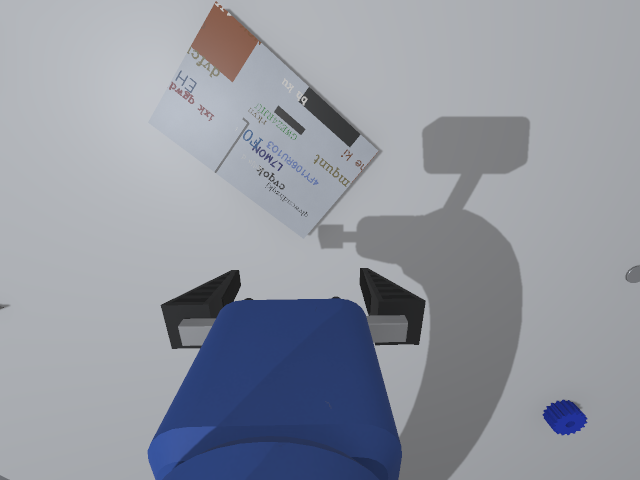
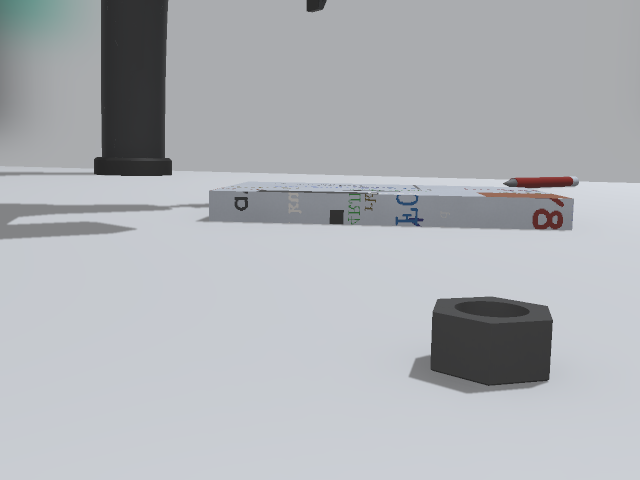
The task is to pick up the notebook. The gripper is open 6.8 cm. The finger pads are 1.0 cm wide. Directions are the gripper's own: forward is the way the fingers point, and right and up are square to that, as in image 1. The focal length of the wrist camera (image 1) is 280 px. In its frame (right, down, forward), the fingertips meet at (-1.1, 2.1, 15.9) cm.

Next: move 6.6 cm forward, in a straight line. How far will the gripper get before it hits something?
All the way
